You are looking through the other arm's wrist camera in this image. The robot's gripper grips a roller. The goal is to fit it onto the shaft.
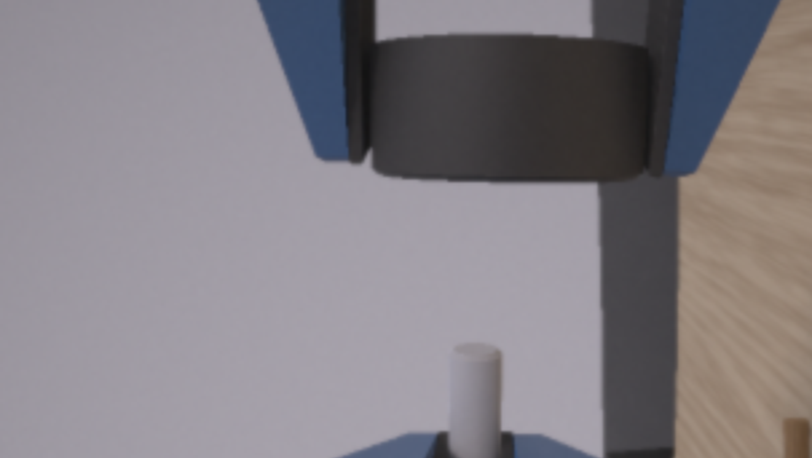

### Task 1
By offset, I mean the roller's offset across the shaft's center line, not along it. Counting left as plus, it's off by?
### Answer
-3.9 mm
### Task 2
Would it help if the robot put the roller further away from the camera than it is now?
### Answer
Yes
